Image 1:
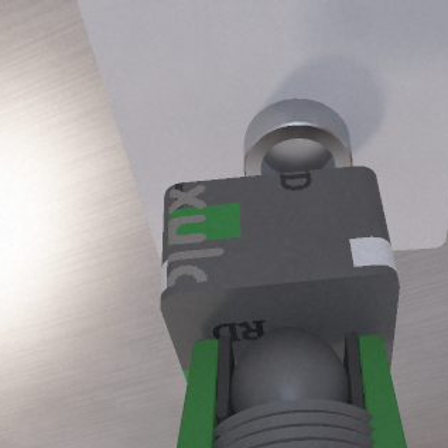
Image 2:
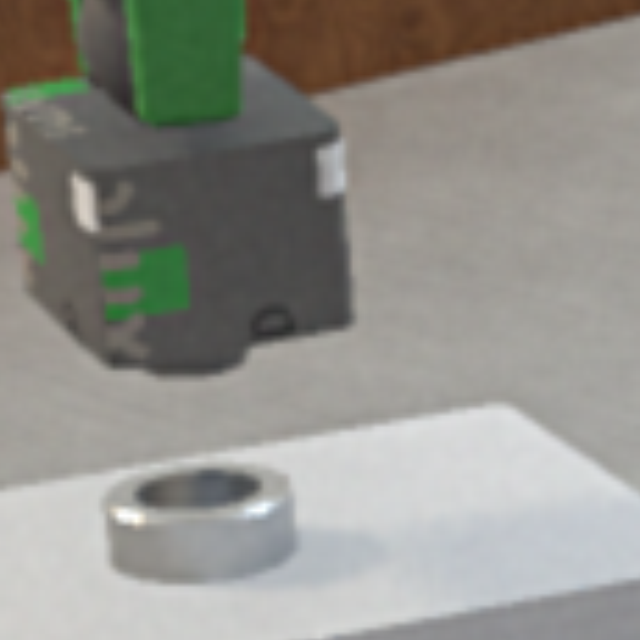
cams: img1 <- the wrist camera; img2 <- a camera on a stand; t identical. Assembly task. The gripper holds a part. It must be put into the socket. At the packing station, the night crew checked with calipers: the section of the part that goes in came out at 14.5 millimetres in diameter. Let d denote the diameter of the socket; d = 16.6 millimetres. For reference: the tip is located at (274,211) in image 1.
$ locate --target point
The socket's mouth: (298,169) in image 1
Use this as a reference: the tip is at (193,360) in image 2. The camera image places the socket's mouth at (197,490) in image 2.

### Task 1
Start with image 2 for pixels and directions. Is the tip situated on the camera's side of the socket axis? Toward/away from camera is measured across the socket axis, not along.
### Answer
No
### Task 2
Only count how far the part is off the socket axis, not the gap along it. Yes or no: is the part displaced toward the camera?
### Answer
No
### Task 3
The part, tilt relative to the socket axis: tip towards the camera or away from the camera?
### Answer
Away
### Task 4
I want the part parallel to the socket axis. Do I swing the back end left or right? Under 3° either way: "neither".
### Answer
neither
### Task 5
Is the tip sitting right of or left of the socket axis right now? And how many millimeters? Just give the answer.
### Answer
Right, 1 mm
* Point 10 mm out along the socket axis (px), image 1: (299,201)
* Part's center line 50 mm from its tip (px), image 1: (293,428)
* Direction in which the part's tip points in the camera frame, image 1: [-0.09, -0.83, 0.55]
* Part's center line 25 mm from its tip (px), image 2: (174,171)
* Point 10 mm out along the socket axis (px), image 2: (190,415)
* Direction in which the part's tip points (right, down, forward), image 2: [0.05, 0.89, 0.46]
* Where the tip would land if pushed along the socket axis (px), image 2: (203,475)
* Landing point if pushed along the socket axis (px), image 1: (273,162)
